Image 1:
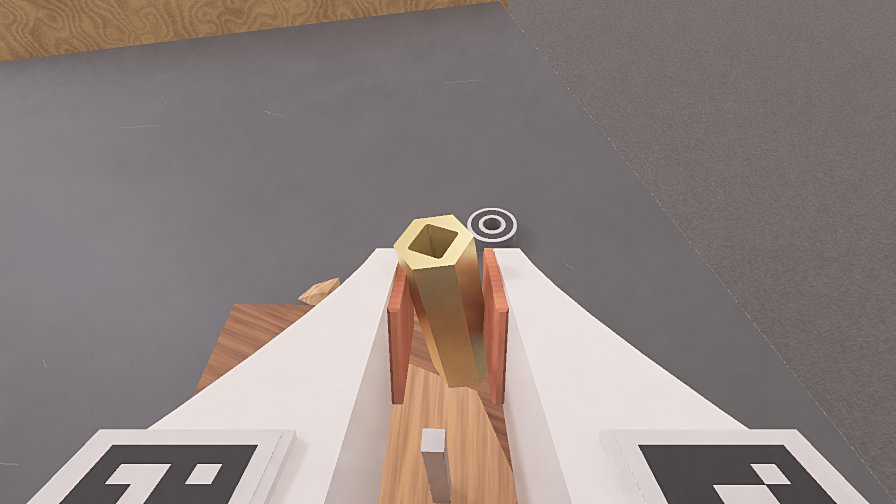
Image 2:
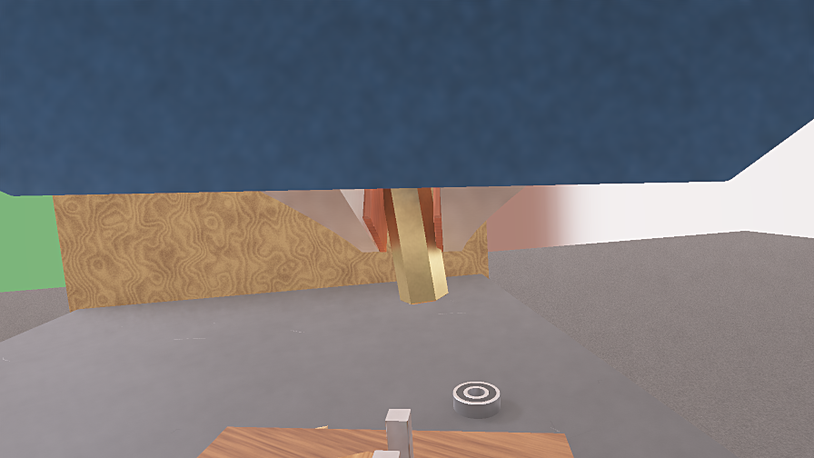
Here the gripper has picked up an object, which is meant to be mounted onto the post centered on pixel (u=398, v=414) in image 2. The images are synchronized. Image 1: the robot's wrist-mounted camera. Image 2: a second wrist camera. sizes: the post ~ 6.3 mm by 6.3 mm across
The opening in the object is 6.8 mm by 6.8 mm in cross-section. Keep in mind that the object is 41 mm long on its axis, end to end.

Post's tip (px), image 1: (433,440)
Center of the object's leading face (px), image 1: (463,363)
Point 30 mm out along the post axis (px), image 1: (424,388)
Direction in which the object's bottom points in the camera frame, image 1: [0.15, 0.68, 0.72]
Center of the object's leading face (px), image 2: (424,297)
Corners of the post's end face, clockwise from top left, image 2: (389,408), (410,408), (407,421), (385,420)
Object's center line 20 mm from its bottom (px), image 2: (412,228)
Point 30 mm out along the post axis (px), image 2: (390,311)
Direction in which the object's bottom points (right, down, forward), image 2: [0.17, 0.98, 0.08]
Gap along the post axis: 32.3 mm
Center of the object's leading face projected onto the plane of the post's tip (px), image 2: (431,405)
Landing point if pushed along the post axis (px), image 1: (465,422)
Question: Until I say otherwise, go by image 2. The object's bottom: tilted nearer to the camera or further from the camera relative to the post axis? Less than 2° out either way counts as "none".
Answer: none
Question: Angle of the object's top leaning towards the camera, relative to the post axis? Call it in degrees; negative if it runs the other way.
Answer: -1.0
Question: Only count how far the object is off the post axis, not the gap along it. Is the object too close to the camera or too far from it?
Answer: Too far
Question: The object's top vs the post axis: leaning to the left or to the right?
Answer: Left
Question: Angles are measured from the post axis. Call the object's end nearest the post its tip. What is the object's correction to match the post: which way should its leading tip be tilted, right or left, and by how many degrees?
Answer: Left, 6.0 degrees
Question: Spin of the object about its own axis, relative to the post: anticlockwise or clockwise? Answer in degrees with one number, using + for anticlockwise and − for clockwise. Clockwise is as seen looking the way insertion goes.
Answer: -26.1
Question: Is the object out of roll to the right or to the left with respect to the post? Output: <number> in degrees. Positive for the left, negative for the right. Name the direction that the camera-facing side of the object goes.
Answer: 26.1
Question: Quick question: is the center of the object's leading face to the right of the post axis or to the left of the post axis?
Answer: Right
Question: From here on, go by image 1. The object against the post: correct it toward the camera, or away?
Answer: toward the camera
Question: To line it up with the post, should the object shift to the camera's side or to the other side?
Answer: the camera's side
